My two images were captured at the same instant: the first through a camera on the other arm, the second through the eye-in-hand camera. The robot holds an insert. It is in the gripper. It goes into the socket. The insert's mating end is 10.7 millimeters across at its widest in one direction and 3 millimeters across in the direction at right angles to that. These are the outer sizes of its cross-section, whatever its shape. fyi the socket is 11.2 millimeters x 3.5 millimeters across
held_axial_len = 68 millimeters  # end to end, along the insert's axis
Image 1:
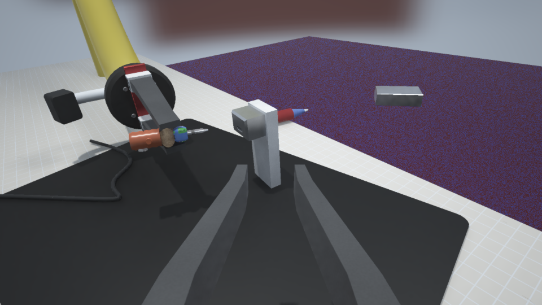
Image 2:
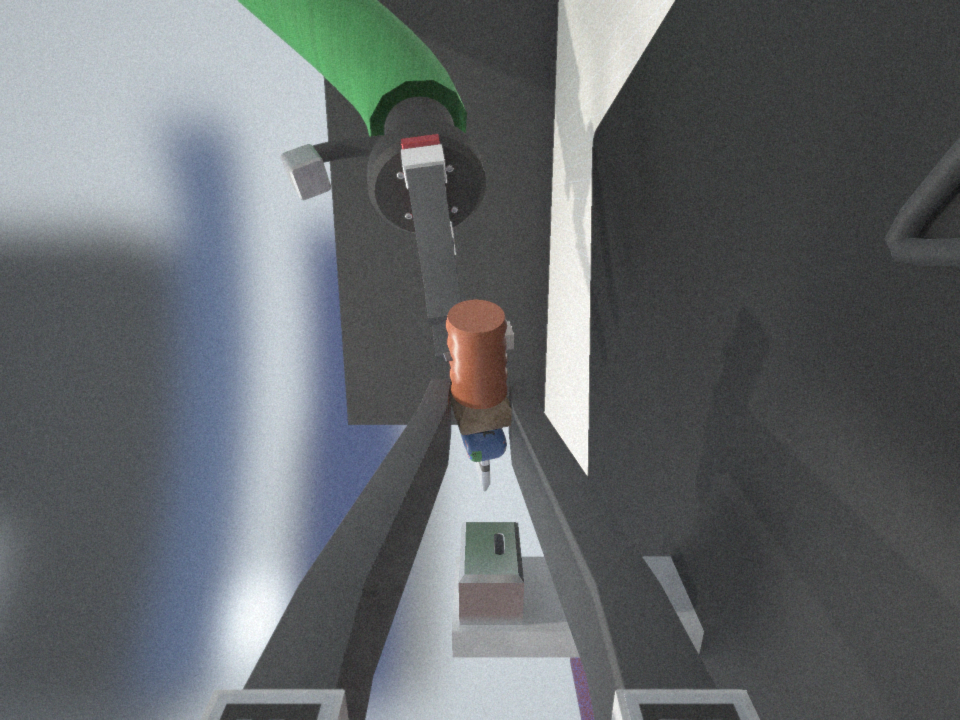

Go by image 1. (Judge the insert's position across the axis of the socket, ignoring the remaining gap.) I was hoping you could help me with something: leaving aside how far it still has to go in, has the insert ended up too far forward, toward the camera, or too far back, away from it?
back

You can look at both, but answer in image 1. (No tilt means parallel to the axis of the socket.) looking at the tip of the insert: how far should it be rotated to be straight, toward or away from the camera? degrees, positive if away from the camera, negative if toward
+11°

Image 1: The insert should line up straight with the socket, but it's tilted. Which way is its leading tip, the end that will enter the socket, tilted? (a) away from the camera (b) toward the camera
b

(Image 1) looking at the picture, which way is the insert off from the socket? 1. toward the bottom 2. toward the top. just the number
2

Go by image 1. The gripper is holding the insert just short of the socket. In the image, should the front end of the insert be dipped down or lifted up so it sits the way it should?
up

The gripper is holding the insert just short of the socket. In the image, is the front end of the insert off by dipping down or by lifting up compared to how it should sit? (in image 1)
down

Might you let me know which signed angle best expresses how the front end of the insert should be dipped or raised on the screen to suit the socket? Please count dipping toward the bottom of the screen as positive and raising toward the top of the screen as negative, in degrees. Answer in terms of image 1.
-8°
